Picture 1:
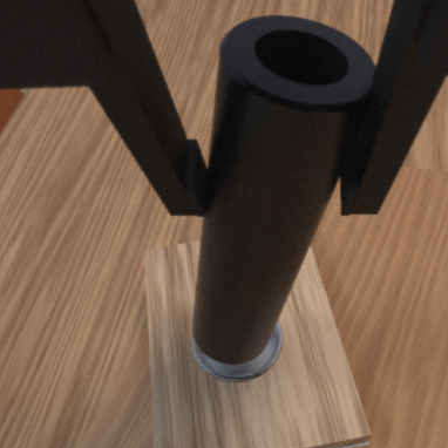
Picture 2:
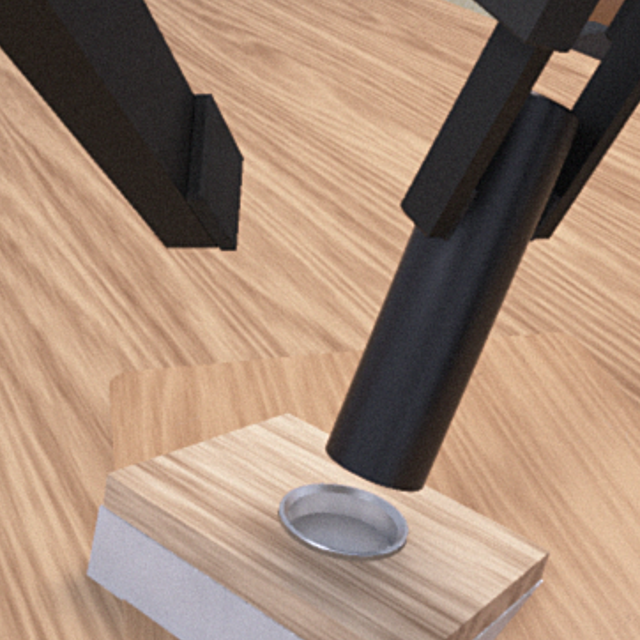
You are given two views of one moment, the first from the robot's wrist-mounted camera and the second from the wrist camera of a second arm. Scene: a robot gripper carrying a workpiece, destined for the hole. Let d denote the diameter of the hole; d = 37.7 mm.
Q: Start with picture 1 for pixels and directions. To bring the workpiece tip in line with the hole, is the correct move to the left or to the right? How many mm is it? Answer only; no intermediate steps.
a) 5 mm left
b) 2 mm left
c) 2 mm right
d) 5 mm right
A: c

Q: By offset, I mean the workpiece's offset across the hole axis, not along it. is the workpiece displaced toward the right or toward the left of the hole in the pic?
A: toward the left

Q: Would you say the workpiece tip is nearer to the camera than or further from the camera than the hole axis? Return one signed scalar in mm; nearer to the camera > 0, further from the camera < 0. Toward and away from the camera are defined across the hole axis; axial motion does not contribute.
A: 7

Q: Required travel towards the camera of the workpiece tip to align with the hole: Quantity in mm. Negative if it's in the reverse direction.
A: -7

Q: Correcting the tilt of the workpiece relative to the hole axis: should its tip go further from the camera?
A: No

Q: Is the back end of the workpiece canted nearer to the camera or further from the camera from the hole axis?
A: Nearer

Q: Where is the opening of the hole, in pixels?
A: (237, 336)

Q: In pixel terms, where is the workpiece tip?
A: (231, 327)

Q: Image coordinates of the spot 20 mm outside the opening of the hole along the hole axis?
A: (233, 316)

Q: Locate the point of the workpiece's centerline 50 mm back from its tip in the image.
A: (249, 260)

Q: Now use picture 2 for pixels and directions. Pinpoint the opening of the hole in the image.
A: (344, 516)

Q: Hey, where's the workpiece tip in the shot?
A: (374, 466)

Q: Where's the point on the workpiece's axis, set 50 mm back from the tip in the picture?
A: (434, 323)

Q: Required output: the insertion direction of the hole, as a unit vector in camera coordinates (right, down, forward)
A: [-0.23, 0.91, 0.36]

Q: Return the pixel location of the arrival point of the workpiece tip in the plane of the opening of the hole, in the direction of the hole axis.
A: (359, 527)

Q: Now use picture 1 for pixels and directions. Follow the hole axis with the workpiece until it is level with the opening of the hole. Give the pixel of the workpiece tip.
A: (236, 350)
